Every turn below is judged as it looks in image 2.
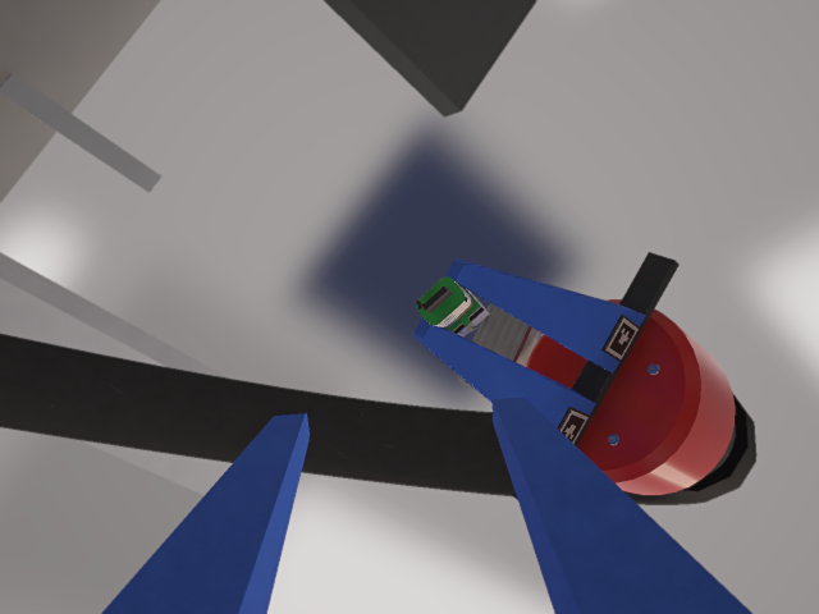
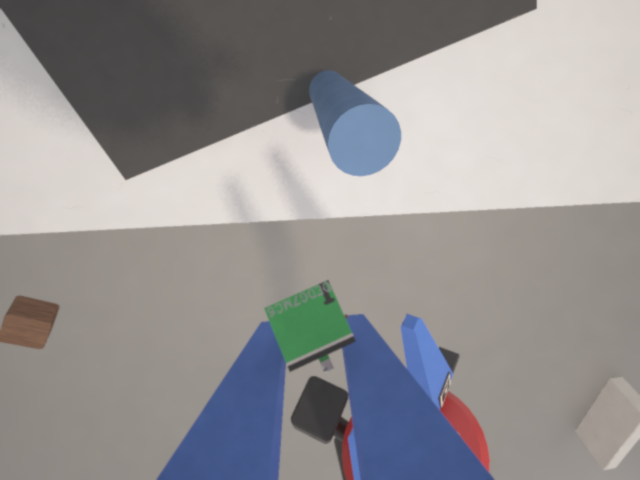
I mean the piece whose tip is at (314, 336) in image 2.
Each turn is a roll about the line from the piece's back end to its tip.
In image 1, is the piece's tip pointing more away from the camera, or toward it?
toward

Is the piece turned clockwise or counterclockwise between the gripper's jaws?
counterclockwise
